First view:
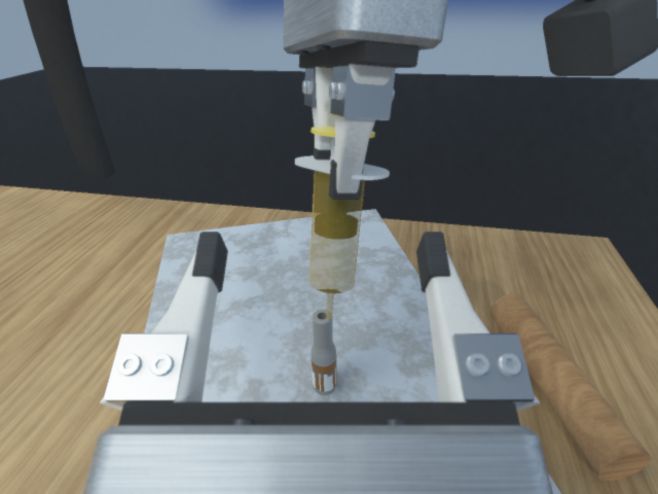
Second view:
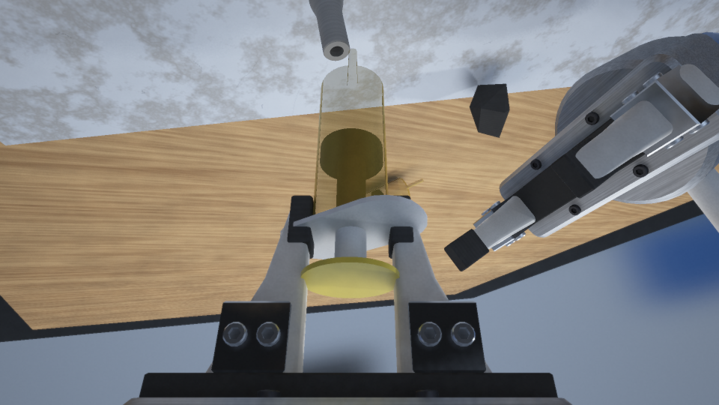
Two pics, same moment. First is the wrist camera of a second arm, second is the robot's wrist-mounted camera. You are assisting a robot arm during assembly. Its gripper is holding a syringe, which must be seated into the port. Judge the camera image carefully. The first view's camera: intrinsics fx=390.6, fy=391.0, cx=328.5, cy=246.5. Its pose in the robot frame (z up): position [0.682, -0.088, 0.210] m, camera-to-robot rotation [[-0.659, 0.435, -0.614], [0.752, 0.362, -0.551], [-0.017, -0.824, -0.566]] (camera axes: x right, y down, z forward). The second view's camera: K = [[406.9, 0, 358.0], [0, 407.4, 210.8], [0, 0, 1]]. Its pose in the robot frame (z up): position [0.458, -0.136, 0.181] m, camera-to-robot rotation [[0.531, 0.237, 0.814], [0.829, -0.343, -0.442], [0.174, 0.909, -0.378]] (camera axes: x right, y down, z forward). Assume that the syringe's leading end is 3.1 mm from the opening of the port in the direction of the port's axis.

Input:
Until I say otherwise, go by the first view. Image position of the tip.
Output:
(328, 318)
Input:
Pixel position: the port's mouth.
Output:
(322, 315)
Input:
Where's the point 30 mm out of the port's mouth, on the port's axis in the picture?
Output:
(320, 272)
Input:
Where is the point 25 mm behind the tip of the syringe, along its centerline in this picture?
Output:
(332, 276)
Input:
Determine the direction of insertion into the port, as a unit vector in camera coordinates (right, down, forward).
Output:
[0.02, 0.82, 0.57]
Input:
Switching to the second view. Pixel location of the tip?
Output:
(352, 51)
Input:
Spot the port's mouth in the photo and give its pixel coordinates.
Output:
(336, 51)
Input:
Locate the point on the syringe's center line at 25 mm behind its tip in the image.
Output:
(352, 97)
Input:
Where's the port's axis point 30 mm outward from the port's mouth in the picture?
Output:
(349, 112)
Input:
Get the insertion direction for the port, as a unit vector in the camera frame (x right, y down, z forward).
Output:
[-0.17, -0.91, 0.38]
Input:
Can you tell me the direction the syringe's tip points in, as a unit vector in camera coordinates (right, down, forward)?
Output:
[0.00, -0.86, 0.51]
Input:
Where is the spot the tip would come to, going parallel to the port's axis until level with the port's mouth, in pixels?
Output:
(351, 45)
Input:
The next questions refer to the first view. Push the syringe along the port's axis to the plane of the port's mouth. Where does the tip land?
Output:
(328, 322)
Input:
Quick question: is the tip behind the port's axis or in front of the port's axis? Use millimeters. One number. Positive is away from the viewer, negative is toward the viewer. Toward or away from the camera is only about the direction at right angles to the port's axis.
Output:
-5
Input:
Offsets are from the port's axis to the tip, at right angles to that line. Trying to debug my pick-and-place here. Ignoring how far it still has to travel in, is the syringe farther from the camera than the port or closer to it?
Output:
Closer
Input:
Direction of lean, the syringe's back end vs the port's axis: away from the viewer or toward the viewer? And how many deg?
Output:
Away, 12 degrees
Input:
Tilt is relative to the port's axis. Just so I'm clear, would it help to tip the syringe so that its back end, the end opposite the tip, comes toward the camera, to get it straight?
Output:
Yes
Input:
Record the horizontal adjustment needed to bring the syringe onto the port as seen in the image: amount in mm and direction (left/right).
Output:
3 mm left
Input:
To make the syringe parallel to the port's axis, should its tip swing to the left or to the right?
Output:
Right
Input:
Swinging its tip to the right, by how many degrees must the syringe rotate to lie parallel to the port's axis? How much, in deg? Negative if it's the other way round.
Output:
5
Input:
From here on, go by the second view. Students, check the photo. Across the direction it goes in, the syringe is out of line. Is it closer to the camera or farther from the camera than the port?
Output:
Closer
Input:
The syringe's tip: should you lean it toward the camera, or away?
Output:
toward
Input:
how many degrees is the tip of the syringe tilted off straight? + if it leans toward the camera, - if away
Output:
-9°
